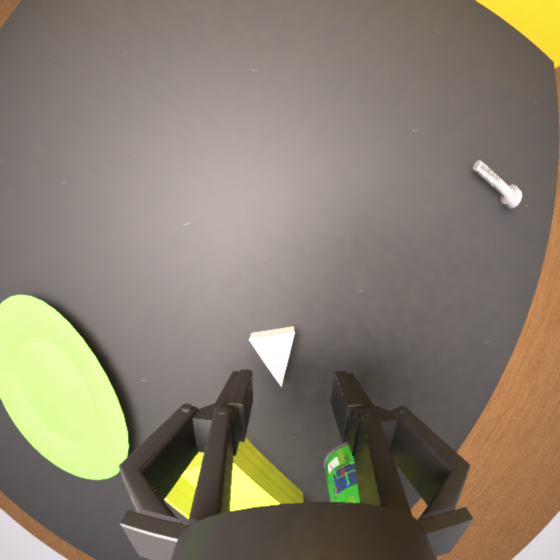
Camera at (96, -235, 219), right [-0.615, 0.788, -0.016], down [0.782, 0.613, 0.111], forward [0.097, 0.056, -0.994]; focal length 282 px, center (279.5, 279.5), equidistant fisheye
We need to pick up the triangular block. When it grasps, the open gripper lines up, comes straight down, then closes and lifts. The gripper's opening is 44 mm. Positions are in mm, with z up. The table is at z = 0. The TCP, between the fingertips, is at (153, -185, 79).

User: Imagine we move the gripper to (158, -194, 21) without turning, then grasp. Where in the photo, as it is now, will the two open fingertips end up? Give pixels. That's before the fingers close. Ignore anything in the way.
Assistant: (246, 347) and (305, 349)

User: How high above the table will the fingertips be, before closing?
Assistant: 21 mm

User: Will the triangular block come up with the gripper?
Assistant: No
